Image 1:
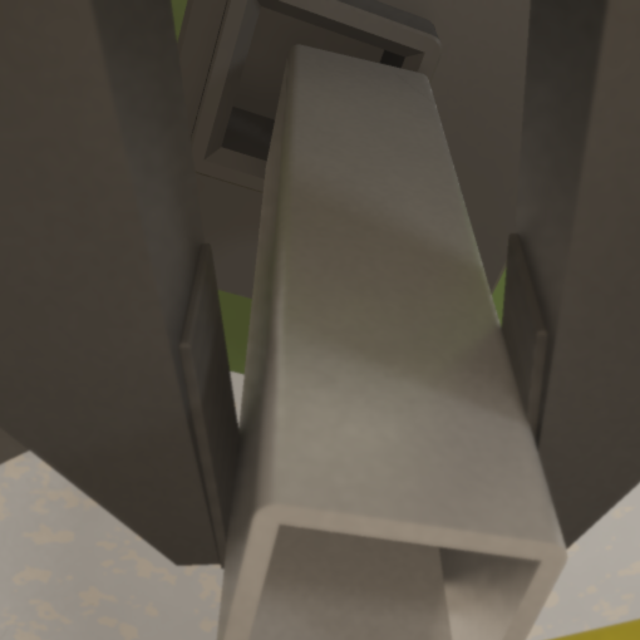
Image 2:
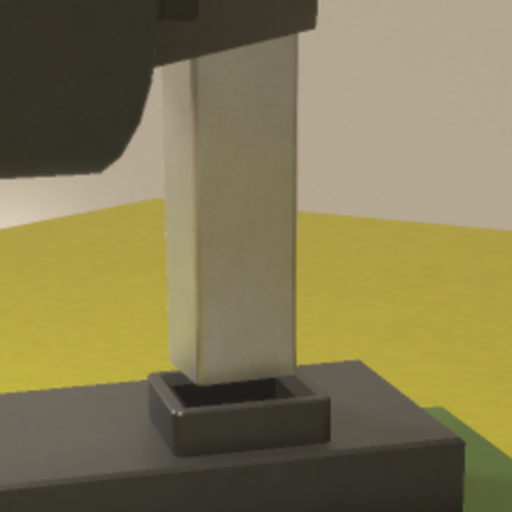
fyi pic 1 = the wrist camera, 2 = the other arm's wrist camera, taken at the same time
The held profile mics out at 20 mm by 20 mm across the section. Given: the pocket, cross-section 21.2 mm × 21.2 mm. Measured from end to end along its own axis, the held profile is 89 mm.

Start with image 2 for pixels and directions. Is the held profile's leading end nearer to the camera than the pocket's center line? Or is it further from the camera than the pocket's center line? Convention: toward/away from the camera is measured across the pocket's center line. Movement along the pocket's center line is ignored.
further
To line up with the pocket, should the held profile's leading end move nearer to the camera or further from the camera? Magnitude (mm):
nearer, 5 mm
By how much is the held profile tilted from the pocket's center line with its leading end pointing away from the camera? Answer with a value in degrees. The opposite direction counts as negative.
1
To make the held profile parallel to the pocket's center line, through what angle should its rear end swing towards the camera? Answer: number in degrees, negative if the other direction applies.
-1
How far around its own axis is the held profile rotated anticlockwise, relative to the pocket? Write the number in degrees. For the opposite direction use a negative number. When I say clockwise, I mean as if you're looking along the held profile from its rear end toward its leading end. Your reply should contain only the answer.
6
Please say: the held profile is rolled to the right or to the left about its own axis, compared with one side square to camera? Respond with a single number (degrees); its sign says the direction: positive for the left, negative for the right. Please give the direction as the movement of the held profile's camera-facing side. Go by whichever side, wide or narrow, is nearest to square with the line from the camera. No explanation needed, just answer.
-19
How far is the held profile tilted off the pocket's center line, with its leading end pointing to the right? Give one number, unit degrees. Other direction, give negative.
-1
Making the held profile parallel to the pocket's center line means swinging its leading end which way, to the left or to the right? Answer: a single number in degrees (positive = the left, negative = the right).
-1
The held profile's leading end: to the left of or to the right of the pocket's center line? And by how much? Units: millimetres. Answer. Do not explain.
left, 1 mm
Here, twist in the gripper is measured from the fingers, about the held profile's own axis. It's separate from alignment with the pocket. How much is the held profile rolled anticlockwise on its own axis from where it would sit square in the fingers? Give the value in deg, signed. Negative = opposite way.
-15
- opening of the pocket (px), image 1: (311, 107)
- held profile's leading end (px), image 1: (345, 127)
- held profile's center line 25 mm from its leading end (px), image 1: (350, 204)
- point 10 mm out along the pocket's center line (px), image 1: (312, 133)
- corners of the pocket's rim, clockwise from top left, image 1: (260, 10), (406, 61), (356, 194), (220, 152)
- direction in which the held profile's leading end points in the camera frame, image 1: [-0.05, -0.59, 0.81]
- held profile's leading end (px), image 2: (231, 367)
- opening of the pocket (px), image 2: (235, 384)
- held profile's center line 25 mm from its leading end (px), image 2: (230, 237)
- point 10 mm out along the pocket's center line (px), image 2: (233, 333)
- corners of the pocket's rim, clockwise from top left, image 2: (170, 375), (274, 366), (303, 393), (192, 404)
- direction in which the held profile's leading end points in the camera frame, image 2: [0.04, 0.92, 0.39]
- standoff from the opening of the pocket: 2 mm
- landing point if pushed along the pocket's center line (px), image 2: (231, 377)
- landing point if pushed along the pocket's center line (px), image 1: (344, 122)
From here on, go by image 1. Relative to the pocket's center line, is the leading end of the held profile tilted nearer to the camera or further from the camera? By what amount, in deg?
0 degrees
